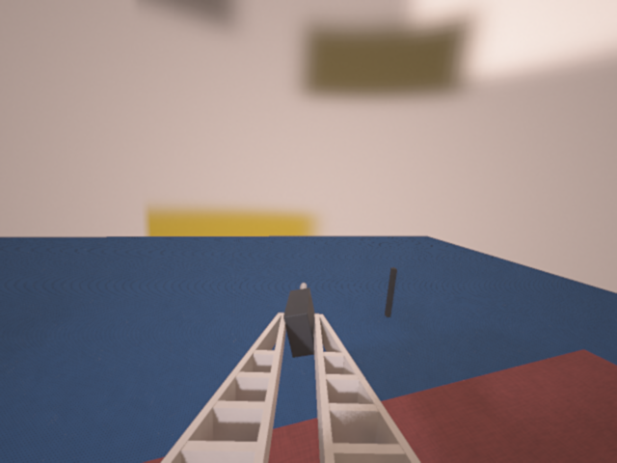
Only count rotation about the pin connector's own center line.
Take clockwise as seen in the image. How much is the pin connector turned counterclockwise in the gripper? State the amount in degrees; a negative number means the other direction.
13.7

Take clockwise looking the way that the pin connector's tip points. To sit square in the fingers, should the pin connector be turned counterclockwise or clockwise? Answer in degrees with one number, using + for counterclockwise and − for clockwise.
-13.7

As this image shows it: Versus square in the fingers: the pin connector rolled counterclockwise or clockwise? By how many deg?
counterclockwise, 13.7°

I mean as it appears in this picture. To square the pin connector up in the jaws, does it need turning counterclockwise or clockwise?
clockwise
